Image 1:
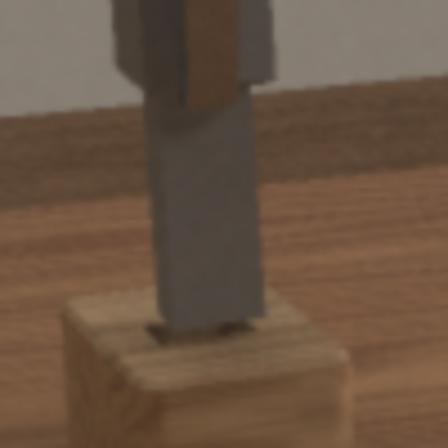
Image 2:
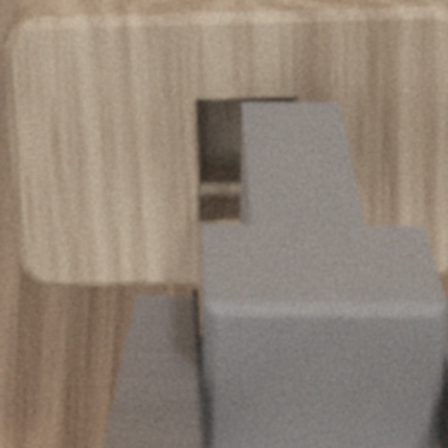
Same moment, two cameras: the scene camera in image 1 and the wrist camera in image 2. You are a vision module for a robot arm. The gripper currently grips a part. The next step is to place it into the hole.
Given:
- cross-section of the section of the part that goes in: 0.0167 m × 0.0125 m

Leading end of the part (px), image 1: (211, 314)
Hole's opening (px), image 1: (198, 327)
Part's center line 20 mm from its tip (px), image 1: (204, 204)
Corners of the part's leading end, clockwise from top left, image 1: (157, 312), (248, 298), (266, 316), (174, 330)
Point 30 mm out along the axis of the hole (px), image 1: (189, 163)
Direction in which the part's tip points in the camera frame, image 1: [0.06, 0.99, 0.12]
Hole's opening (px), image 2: (246, 161)
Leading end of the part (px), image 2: (288, 162)
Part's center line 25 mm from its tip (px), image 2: (300, 246)
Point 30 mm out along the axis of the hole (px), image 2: (252, 257)
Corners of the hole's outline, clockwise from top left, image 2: (195, 101), (295, 98), (297, 219), (199, 221)
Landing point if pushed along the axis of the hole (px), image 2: (287, 151)
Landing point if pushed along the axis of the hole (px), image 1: (212, 334)

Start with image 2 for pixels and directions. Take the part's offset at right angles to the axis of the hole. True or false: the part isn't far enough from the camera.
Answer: True

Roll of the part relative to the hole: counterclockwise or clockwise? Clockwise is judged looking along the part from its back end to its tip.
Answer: Clockwise

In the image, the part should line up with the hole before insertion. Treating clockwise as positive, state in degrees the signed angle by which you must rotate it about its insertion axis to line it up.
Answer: -2°

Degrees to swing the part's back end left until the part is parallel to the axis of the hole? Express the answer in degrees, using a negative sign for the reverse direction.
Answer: 0

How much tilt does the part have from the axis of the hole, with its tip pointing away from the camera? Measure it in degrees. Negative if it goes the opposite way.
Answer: -1
